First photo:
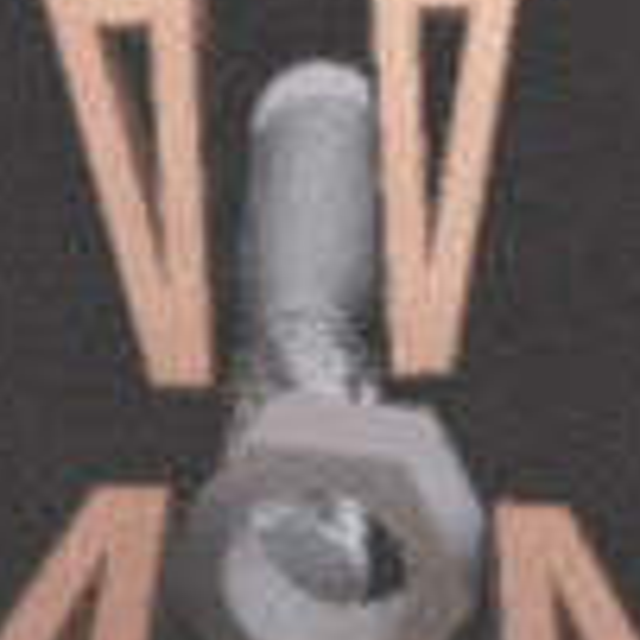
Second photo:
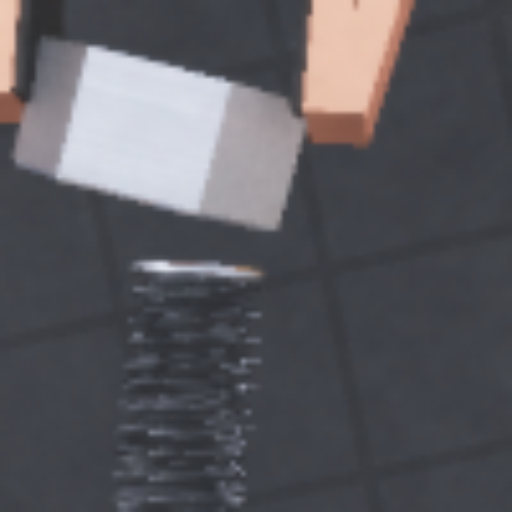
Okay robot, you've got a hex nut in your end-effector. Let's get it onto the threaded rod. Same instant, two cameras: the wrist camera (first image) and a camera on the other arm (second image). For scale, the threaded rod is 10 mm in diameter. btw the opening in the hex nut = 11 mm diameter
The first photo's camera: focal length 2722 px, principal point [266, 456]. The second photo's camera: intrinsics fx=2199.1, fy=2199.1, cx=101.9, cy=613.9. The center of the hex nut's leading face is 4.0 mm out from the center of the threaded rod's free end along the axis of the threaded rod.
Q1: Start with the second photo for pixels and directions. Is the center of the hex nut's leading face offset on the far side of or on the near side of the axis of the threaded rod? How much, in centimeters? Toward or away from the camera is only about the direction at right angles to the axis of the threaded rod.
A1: near side, 0.63 cm

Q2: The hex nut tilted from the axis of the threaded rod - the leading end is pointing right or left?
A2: left

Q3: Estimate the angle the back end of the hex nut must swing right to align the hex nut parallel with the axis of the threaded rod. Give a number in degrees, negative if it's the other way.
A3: -10

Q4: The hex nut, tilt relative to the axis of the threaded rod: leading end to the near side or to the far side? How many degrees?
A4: far side, 4°

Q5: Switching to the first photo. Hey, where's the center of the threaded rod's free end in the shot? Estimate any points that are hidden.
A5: [288, 587]

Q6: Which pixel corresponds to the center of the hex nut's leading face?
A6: [345, 522]

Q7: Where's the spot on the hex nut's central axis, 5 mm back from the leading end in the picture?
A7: [328, 556]

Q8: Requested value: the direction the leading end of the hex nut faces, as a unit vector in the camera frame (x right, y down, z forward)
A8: [0.22, -0.36, 0.90]

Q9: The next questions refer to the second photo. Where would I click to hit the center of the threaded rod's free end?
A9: [197, 264]

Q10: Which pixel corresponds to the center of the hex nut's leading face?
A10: [143, 197]

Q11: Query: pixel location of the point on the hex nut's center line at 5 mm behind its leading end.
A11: [162, 123]

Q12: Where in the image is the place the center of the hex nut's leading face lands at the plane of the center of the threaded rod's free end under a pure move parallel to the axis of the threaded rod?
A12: [138, 258]

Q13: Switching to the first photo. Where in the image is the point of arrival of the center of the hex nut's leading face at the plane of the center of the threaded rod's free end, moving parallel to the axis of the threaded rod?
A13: [346, 493]

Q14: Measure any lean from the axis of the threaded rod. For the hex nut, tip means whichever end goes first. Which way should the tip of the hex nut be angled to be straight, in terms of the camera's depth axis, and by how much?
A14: Toward the camera, 3°

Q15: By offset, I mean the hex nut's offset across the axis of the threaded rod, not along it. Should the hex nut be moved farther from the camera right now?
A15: Yes

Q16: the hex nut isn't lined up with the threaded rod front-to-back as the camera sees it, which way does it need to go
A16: back, away from the camera

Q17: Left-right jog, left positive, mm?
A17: 3.2 mm

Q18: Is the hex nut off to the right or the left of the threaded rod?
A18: It's off to the right.
